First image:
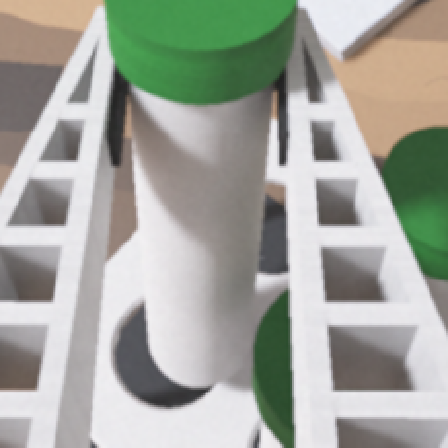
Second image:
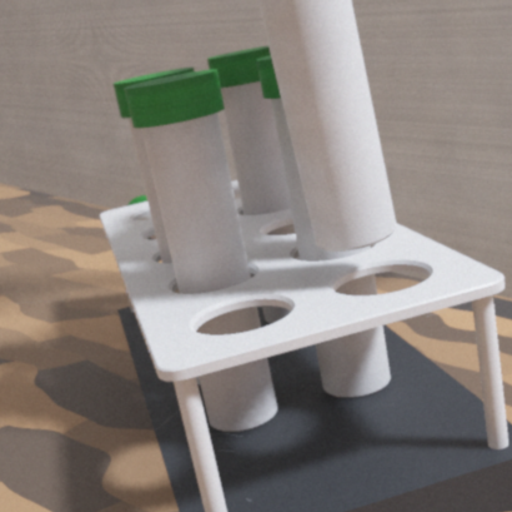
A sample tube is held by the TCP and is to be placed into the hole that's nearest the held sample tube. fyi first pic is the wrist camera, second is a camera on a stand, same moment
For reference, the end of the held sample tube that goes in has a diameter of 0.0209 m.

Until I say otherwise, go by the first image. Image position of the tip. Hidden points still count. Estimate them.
x=200, y=336
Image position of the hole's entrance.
x=171, y=346
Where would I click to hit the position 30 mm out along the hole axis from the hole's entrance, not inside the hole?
x=163, y=285
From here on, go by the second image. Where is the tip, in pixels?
x=356, y=237
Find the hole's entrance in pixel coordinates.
x=380, y=277
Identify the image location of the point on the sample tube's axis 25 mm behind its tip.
x=335, y=142
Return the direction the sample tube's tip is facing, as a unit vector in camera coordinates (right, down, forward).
[0.24, 0.91, 0.34]
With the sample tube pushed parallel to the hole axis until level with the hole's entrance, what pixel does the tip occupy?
x=362, y=273
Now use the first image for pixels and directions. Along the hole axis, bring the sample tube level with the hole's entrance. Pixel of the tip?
x=201, y=354
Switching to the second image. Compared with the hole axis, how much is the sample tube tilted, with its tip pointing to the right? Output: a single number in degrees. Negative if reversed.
3
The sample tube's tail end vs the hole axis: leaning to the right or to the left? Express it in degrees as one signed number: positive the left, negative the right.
3
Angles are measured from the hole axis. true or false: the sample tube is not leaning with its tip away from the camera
false
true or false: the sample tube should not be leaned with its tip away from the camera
true
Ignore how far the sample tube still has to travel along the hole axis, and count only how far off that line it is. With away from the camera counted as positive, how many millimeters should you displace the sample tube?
-5 mm
